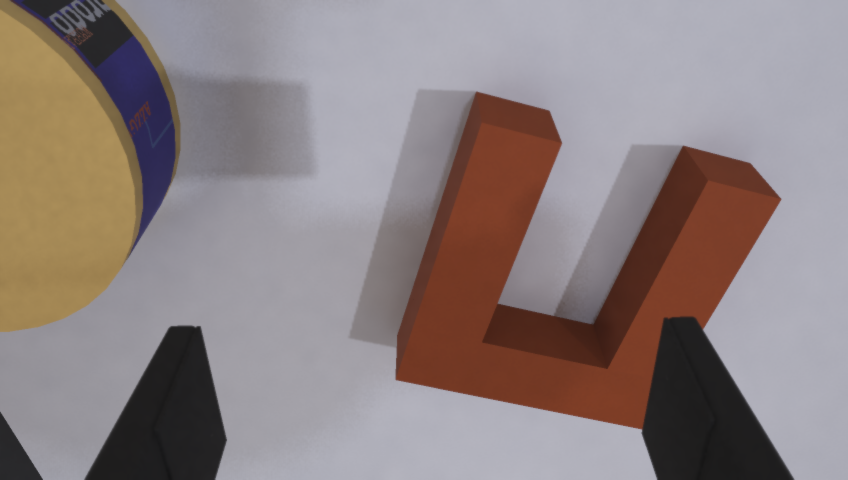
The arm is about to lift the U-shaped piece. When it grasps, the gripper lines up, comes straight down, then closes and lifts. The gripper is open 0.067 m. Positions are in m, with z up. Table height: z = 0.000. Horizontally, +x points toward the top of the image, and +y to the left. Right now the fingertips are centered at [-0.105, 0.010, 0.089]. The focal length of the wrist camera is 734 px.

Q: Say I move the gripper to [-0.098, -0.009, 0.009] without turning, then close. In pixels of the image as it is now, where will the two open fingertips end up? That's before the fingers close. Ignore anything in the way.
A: [370, 133] and [647, 127]

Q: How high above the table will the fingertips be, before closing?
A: 0.009 m

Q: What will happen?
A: It's held firmly, and lifts cleanly.

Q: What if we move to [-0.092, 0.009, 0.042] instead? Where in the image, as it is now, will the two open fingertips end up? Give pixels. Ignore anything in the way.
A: [266, 173] and [602, 167]

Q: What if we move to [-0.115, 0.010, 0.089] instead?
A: [224, 433] and [641, 426]

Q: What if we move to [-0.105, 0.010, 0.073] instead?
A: [237, 318] and [626, 311]

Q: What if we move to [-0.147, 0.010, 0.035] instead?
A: [293, 362] and [564, 357]
